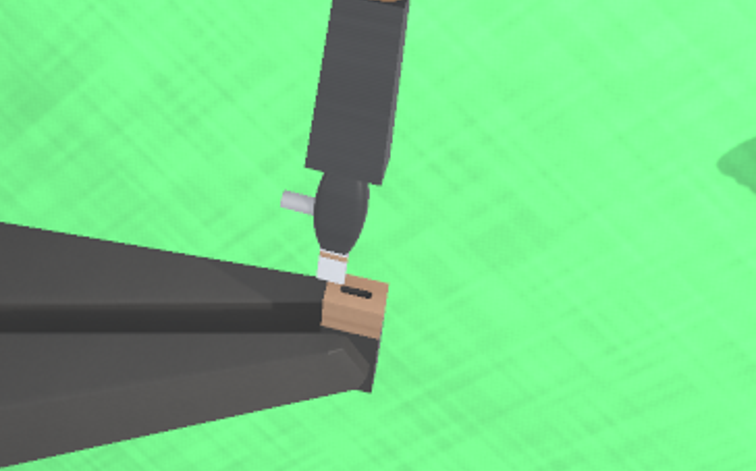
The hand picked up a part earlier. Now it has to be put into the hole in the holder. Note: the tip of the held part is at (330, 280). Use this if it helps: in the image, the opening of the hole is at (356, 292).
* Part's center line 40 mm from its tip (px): (367, 29)
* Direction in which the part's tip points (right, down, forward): [-0.07, 0.88, 0.46]
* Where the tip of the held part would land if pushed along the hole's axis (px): (329, 285)
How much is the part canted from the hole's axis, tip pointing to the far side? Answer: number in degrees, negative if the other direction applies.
-19
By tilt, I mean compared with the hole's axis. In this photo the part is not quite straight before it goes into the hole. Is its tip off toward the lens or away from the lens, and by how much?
Toward the lens, 19°
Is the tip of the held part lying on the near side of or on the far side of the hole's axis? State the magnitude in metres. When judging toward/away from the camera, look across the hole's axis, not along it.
Far side, 0.0004 m
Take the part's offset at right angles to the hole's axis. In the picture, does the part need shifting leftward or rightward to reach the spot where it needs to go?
It needs shifting rightward.
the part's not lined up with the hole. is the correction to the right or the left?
to the right
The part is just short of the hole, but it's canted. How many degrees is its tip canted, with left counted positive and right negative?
+2°
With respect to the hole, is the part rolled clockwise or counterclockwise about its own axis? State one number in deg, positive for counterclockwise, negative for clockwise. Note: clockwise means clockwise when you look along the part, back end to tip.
-2
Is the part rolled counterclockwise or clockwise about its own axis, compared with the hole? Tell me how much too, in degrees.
Clockwise, 2 deg
